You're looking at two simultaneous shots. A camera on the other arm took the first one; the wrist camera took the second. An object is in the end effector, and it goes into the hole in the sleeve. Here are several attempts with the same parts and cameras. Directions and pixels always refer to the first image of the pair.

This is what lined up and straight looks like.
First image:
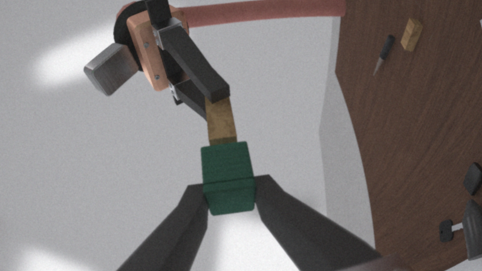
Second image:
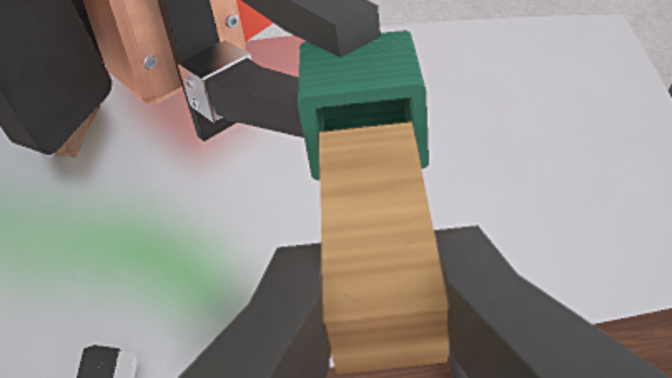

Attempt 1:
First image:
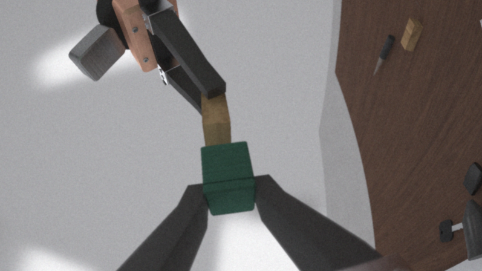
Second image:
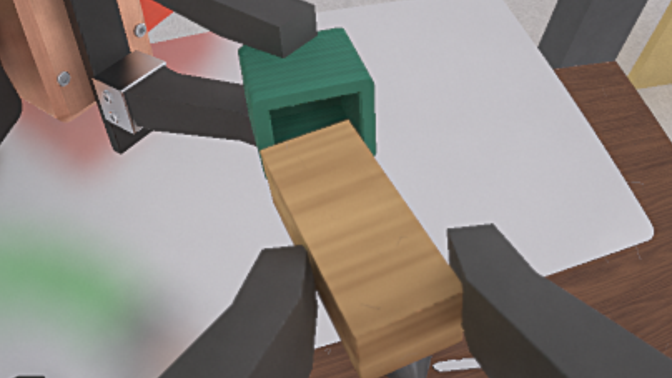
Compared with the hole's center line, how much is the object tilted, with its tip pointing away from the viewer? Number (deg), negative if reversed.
-7.4
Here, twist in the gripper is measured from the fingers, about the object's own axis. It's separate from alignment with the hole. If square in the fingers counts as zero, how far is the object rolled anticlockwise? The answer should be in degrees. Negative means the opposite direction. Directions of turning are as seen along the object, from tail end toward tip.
-0.5
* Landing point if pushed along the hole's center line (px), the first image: (219, 155)

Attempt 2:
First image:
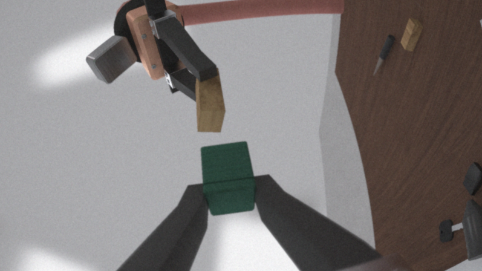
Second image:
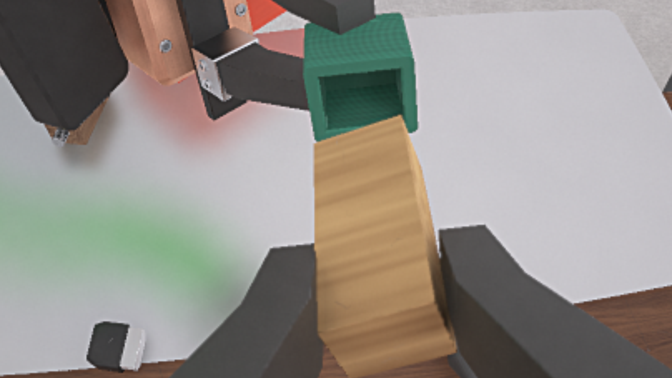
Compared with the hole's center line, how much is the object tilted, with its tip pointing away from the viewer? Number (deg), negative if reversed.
0.0
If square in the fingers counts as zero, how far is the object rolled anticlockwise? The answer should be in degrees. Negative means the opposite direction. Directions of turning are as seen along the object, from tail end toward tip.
14.3
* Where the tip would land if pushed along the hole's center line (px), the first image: (215, 161)
